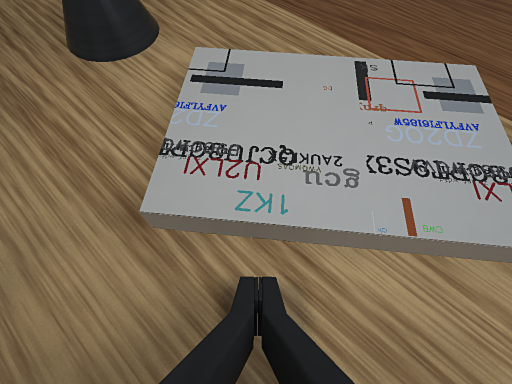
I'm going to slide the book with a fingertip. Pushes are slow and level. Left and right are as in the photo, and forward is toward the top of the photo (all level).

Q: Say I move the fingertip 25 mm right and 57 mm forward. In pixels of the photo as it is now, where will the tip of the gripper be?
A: (306, 176)

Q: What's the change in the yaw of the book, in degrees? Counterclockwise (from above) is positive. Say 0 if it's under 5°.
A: 0
